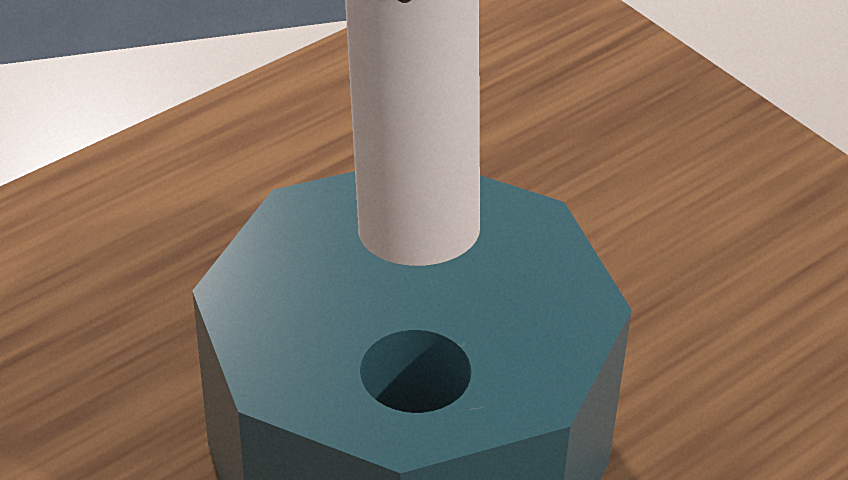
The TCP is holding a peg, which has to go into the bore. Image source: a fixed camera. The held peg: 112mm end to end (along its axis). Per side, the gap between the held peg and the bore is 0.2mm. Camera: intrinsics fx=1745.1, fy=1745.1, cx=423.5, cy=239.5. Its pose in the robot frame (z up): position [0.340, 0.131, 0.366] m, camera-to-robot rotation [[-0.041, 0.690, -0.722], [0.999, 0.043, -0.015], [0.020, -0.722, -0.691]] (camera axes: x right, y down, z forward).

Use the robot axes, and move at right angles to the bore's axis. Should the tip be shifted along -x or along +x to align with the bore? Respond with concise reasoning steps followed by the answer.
Move right ≈ 0.0 mm, along [-0.03, 1.00, 0.00]
Move farther from the camera ≈ 6.1 mm, along [-1.00, -0.03, 0.00]
x: 0.0 × -0.03 + 6.1 × -1.0 = -6.1 mm
Answer: -x
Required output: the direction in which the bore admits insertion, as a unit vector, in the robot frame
[0.00, 0.00, -1.00]
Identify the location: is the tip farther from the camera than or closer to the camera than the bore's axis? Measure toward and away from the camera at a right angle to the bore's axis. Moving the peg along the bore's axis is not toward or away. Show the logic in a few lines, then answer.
Tip at (419, 228), bore at (415, 370)
Gap along the axis ≈ 52.0 mm
Pushed straight in, it lands at (415, 390)
Its miss has a component of 19.6 px closer to the camera
Scale that way ≈ 3.19 px/mm
Offset = 19.6 / 3.19 = 6.1 mm
Answer: Closer
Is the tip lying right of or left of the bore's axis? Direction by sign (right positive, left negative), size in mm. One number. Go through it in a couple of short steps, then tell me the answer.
Tip at (419, 228), bore at (415, 370)
Gap along the axis ≈ 52.0 mm
Pushed straight in, it lands at (415, 390)
Its miss has a component of 0.1 px left
Scale that way ≈ 4.26 px/mm
Offset = 0.1 / 4.26 = 0.0 mm
Answer: 0.0
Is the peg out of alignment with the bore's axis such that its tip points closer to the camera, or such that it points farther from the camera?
Closer
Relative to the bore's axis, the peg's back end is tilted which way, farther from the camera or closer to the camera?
Farther
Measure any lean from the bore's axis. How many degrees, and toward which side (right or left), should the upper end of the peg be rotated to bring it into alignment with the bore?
3° to the right
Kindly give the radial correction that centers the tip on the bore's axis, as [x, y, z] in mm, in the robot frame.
[-6.1, -0.1, 0.0]
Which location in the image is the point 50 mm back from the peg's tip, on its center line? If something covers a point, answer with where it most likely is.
(412, 23)
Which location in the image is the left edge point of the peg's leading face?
(358, 228)
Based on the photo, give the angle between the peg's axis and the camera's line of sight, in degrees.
53°
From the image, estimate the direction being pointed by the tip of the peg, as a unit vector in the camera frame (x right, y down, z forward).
[0.02, 0.80, 0.60]
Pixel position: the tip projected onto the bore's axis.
(419, 208)
